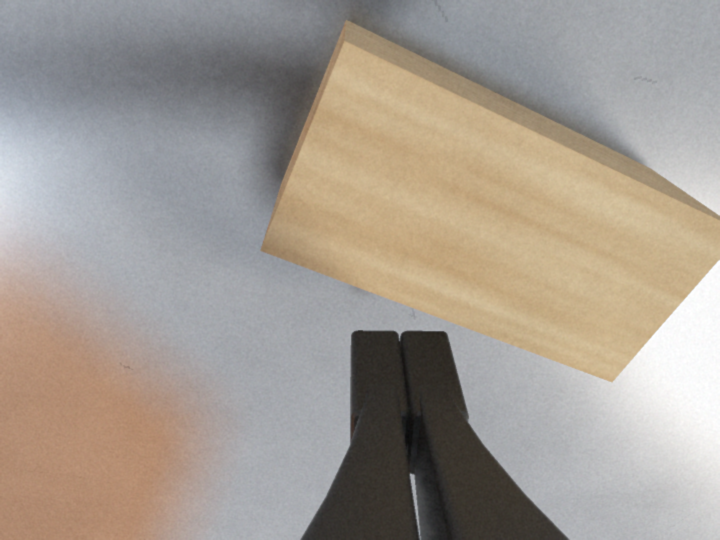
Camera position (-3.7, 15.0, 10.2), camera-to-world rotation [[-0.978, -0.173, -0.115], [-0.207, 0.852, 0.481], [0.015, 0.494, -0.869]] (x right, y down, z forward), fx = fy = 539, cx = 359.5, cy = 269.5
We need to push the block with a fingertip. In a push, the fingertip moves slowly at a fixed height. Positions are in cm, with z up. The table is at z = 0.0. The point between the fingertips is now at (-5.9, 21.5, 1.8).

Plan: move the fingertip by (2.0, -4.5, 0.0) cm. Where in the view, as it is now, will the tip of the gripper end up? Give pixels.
(338, 107)

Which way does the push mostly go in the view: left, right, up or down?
up

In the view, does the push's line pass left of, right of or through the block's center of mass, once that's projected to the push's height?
Left of it

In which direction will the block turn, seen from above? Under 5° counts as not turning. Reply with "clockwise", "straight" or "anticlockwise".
clockwise

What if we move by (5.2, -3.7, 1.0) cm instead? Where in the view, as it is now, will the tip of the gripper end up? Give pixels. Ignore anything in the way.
(96, 140)

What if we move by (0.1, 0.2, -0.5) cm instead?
(389, 351)

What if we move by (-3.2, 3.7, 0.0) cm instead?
(490, 499)

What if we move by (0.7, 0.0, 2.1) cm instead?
(367, 437)
